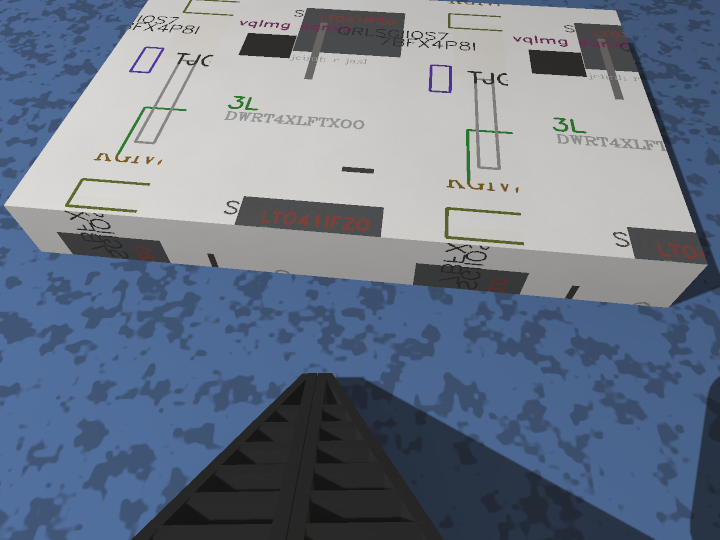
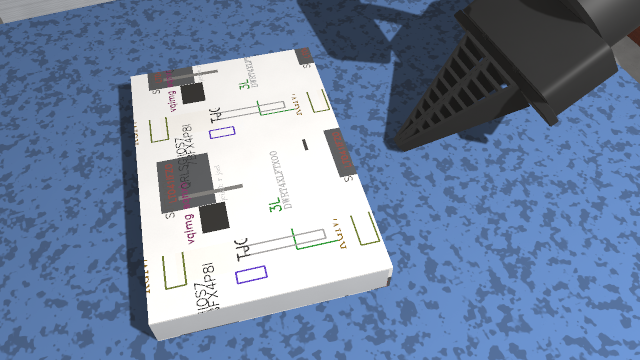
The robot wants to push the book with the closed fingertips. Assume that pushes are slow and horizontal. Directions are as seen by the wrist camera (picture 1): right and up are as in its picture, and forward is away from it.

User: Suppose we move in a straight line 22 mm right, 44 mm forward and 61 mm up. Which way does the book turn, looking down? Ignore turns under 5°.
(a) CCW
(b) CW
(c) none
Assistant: a
